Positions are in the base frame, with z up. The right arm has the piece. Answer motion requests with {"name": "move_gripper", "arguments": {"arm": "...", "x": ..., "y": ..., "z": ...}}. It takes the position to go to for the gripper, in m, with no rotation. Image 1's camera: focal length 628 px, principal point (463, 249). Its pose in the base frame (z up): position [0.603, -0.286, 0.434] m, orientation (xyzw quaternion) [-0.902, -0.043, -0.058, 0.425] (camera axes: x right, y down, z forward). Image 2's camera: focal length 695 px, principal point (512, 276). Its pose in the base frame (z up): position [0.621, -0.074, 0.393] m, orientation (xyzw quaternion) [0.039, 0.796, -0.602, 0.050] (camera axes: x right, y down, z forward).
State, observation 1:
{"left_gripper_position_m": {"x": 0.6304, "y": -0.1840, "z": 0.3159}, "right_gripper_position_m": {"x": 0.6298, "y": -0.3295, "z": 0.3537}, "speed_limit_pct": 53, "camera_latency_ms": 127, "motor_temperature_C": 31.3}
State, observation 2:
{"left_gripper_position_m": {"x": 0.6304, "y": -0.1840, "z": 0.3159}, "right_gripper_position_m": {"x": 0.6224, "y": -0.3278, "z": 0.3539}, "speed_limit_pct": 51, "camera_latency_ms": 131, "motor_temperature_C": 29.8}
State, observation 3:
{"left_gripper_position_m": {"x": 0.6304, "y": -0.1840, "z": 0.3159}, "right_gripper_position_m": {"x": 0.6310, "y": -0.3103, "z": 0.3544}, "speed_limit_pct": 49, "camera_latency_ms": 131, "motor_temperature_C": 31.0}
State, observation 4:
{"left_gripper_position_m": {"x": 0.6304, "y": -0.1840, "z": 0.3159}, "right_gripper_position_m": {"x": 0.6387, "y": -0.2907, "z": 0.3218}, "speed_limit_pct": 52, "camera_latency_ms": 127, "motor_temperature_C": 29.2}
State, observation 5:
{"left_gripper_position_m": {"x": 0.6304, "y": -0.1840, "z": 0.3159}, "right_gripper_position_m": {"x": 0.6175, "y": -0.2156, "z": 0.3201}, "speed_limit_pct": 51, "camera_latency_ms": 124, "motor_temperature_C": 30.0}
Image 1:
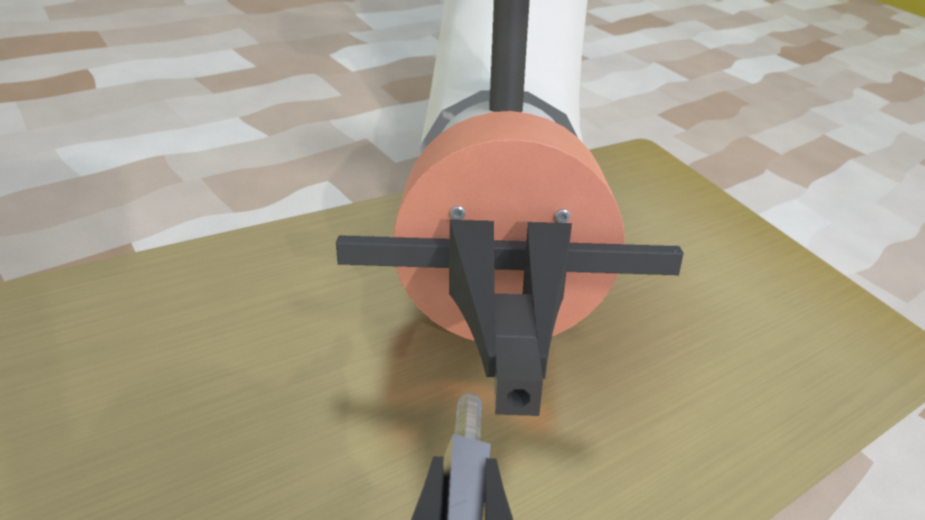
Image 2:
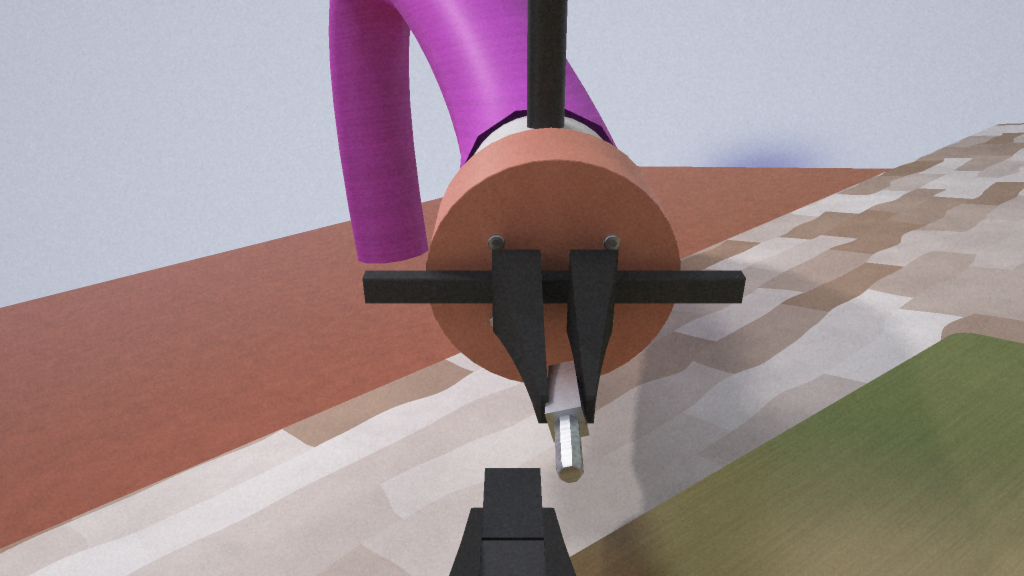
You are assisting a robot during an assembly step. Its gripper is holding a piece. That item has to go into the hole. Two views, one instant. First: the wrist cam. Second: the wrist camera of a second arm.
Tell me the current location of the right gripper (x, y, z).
{"x": 0.6175, "y": -0.2156, "z": 0.3201}
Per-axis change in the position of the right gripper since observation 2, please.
{"x": -0.0049, "y": 0.1122, "z": -0.0338}
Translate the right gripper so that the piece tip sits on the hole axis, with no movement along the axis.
{"name": "move_gripper", "arguments": {"arm": "right", "x": 0.6290, "y": -0.2159, "z": 0.3203}}
